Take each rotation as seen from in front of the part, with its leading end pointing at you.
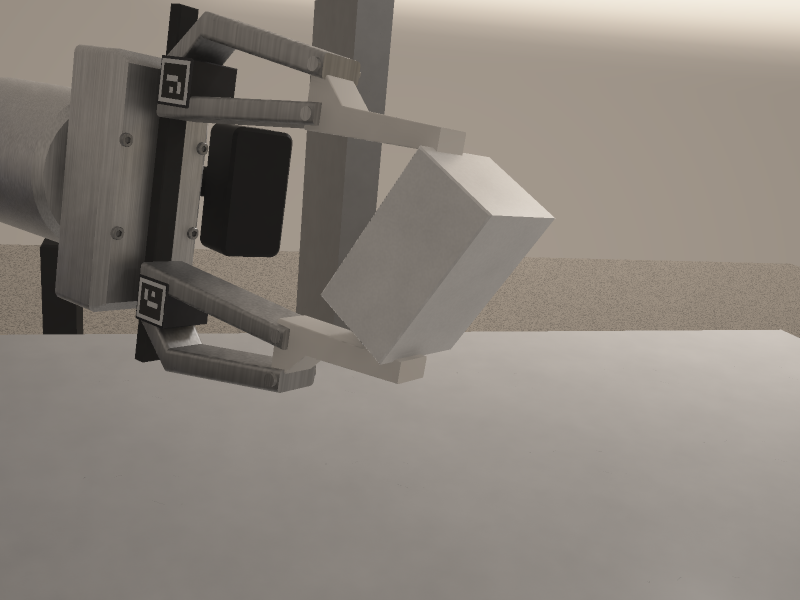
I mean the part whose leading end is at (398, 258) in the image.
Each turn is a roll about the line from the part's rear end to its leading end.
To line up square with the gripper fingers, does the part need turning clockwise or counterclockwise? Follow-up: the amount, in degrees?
29 deg counterclockwise
